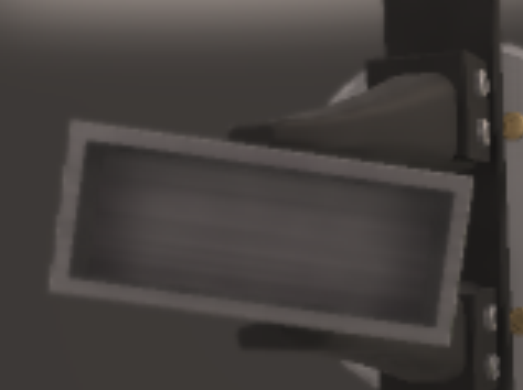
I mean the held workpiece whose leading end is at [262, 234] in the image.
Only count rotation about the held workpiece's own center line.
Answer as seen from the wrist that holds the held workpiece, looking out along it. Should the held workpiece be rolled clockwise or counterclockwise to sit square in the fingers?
Clockwise
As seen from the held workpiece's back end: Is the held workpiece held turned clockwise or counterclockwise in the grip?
Counterclockwise
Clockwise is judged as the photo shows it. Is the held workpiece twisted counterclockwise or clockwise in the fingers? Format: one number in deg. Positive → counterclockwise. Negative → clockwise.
-10
